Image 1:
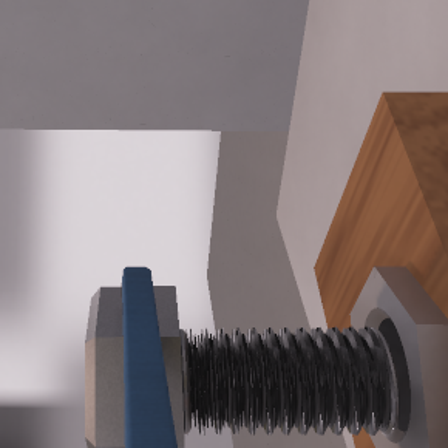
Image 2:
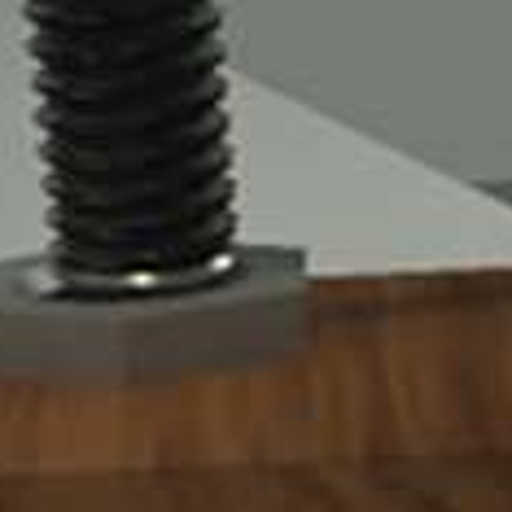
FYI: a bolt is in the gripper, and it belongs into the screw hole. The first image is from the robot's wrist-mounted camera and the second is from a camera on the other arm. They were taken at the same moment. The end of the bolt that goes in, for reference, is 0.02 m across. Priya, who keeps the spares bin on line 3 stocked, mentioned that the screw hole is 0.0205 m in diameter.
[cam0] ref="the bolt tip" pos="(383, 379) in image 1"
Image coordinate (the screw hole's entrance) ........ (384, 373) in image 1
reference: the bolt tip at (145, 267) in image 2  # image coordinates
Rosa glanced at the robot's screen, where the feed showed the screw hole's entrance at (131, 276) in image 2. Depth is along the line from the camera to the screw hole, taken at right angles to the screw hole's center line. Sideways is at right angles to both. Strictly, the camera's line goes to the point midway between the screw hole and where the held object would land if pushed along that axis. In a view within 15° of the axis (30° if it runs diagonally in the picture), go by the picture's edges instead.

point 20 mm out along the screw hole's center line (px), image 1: (282, 371)
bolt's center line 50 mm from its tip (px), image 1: (127, 380)
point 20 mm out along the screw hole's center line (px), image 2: (114, 64)
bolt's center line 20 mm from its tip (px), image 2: (126, 57)
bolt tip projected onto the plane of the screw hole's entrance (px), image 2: (146, 274)
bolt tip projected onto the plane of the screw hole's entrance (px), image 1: (387, 379)
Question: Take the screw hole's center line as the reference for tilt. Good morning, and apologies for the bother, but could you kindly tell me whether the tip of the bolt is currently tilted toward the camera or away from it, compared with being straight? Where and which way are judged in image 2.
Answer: Away
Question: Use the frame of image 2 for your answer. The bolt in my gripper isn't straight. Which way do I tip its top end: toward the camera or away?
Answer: Away from the camera.
